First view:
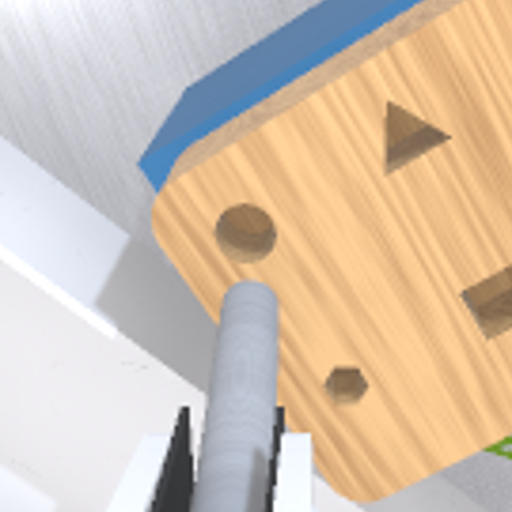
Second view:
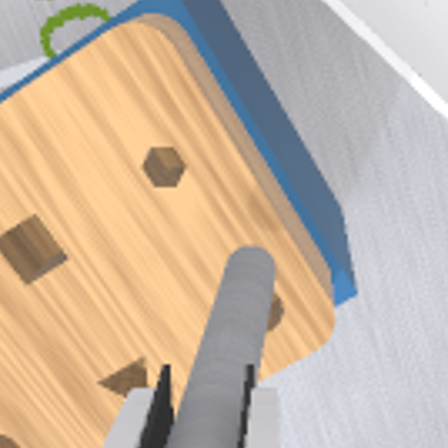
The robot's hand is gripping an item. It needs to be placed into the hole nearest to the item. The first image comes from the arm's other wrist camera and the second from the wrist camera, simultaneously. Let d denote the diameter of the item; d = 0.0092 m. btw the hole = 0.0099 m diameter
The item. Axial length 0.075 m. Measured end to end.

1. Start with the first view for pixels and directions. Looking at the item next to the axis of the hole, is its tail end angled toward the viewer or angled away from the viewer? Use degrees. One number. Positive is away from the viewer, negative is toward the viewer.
-1.2
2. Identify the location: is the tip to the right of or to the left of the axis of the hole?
right
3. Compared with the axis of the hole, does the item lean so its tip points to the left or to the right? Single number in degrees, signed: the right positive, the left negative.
-1.9
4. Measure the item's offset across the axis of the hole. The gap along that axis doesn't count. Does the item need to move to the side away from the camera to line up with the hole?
No
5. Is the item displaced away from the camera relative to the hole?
Yes
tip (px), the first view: (250, 307)
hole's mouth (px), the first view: (245, 234)
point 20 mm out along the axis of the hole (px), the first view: (235, 275)
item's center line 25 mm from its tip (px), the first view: (245, 369)
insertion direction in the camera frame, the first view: [-0.01, -0.49, 0.87]
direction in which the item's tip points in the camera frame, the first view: [-0.05, -0.48, 0.88]
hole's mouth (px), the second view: (257, 310)
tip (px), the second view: (251, 269)
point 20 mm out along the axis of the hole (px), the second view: (253, 350)
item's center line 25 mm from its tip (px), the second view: (238, 320)
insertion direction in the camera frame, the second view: [-0.02, -0.44, 0.90]
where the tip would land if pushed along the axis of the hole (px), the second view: (252, 259)
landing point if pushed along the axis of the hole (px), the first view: (252, 293)
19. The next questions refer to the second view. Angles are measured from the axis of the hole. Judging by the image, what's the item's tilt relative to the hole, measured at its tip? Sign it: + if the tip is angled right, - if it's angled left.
2.0°
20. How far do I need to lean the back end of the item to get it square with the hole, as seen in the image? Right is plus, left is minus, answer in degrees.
2.0°
